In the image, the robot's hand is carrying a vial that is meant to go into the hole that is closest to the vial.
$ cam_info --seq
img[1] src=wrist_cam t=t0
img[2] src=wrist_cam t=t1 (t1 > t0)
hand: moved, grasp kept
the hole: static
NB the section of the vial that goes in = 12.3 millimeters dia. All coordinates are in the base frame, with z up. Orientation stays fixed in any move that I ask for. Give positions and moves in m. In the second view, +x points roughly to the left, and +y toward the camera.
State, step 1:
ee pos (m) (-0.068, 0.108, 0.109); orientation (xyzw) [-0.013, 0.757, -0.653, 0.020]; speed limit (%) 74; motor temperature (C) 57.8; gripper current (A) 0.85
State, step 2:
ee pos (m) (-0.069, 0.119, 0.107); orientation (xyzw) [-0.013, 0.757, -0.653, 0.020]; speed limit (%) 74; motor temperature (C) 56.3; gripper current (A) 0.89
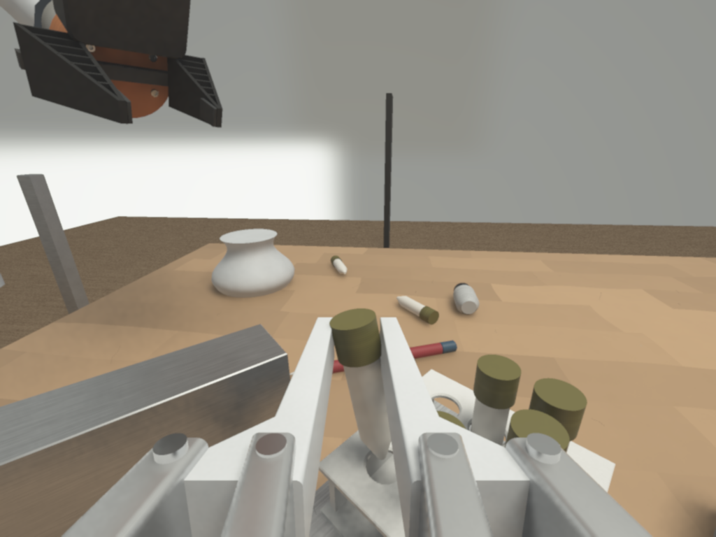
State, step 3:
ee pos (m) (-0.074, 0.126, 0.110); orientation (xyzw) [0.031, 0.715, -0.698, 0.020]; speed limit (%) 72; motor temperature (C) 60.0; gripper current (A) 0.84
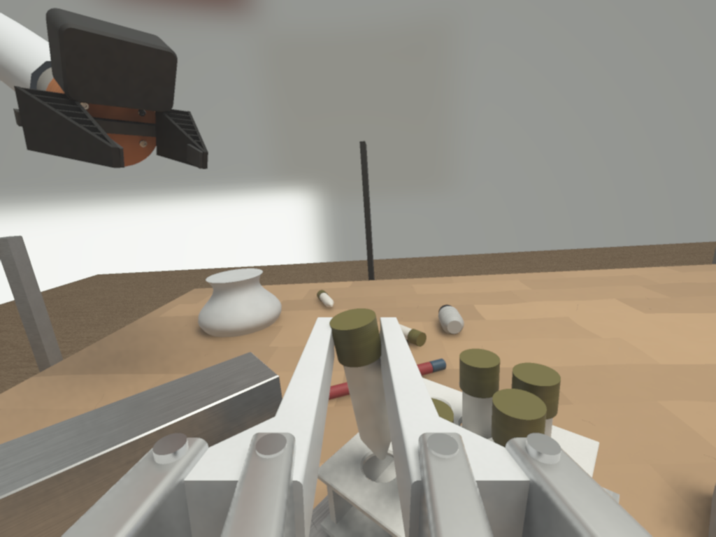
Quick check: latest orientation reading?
[0.031, 0.715, -0.698, 0.020]

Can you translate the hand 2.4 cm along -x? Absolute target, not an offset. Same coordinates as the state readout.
(-0.098, 0.126, 0.110)

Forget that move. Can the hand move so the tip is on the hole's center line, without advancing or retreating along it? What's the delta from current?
(0.000, 0.000, 0.000)
